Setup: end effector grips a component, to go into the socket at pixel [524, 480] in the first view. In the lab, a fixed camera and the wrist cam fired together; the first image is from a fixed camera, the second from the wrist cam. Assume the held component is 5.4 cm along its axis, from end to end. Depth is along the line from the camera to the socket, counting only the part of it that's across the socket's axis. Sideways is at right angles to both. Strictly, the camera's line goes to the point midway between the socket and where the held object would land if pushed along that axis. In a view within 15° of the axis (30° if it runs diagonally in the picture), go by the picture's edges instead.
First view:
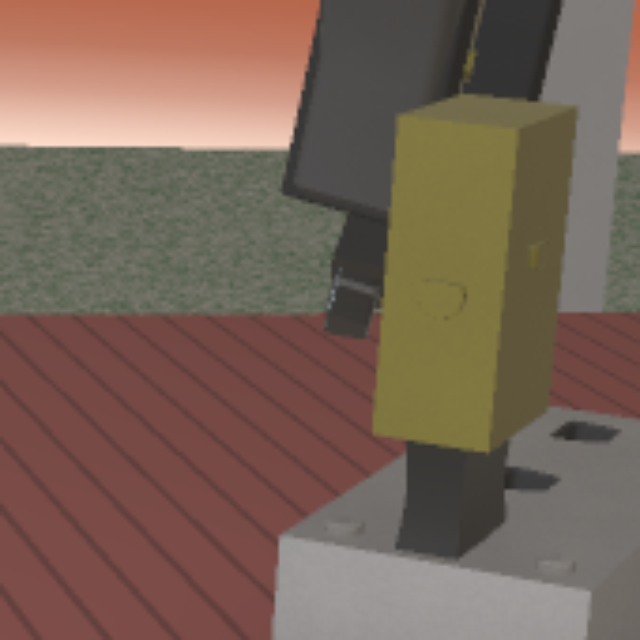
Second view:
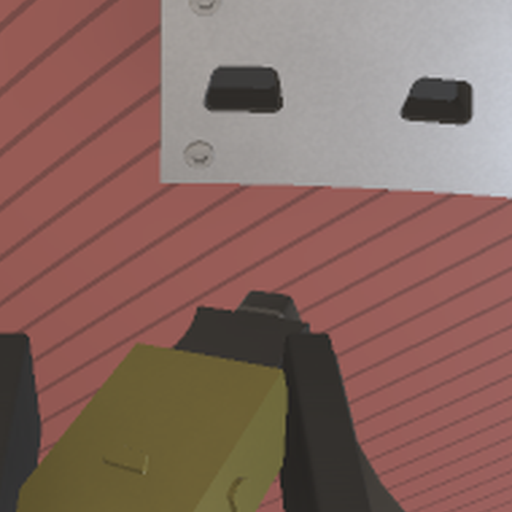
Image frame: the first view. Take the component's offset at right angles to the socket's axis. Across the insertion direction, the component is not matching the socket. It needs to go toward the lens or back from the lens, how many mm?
Toward the lens, 30.6 mm.

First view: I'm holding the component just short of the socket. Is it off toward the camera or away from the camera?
It's off away from the camera.

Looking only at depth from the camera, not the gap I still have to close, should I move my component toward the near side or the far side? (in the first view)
Toward the near side.

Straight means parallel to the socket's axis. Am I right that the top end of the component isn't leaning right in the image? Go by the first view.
No

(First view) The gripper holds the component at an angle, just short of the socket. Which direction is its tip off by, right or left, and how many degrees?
Left, 9.0 degrees

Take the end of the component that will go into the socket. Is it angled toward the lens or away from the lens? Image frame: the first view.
Toward the lens

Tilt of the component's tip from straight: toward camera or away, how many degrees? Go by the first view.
Toward, 28.5°

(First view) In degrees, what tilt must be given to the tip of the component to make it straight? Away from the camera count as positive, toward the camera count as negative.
+28.5°

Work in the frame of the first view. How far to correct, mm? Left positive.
-23.9 mm
